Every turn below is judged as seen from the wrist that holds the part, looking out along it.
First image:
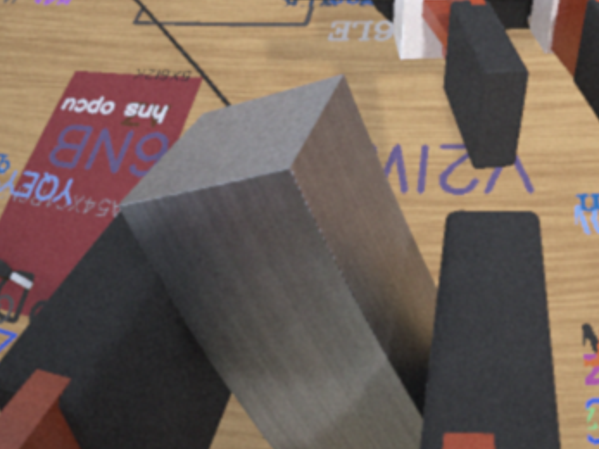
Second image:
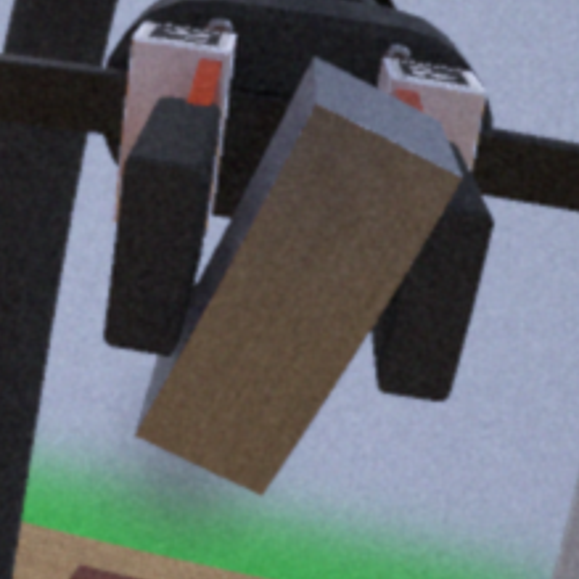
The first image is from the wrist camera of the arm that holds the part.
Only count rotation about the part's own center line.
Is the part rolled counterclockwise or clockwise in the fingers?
Counterclockwise
